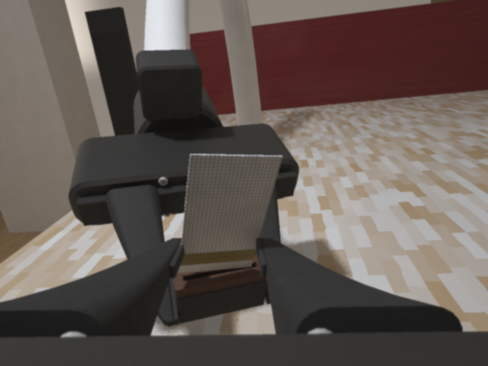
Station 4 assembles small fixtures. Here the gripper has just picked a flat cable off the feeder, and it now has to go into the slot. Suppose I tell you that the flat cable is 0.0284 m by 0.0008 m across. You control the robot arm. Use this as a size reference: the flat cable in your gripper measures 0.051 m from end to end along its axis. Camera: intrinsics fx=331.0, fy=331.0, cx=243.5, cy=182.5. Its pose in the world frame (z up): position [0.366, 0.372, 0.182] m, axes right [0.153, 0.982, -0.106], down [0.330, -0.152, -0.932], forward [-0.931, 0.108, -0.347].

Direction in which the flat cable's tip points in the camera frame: [-0.18, 0.80, 0.57]

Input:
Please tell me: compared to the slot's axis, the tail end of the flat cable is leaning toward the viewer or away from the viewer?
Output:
Away

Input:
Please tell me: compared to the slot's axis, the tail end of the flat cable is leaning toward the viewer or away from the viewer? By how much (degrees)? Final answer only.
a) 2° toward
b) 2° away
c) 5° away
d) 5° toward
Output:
b
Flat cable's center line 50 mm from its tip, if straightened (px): x=216, y=159

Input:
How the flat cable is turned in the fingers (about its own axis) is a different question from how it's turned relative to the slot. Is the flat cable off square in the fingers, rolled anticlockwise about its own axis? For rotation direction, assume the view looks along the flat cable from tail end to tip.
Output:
Yes
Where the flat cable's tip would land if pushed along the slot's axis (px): x=215, y=275

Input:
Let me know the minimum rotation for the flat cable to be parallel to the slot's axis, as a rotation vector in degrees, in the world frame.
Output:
[7, 1, -2]

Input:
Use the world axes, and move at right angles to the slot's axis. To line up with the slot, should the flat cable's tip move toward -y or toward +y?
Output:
+y
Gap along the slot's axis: 4 mm

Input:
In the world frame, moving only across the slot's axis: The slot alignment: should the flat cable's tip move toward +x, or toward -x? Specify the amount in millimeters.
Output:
-x, 2 mm
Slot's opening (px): x=221, y=271

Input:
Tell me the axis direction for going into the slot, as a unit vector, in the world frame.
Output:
[-0.31, -0.11, -0.95]

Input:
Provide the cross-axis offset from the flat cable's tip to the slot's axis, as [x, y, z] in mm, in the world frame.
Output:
[-1.6, 2.3, 0.3]
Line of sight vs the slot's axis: 38°

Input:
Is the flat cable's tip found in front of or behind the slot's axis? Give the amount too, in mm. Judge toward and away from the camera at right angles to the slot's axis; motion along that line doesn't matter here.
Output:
In front, 2 mm
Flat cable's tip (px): x=215, y=269

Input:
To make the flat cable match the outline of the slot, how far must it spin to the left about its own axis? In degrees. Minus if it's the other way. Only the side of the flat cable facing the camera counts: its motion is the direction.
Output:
-1

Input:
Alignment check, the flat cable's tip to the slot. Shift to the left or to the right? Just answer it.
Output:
Right

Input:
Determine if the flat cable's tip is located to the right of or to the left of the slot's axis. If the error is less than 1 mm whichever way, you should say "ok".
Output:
Left

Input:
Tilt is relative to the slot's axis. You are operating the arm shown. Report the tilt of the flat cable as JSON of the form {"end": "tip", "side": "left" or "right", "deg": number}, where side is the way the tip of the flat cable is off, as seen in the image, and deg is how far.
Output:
{"end": "tip", "side": "left", "deg": 7}

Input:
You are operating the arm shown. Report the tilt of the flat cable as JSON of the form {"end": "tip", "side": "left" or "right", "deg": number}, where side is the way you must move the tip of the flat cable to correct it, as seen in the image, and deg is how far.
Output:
{"end": "tip", "side": "right", "deg": 7}
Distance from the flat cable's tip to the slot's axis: 3 mm
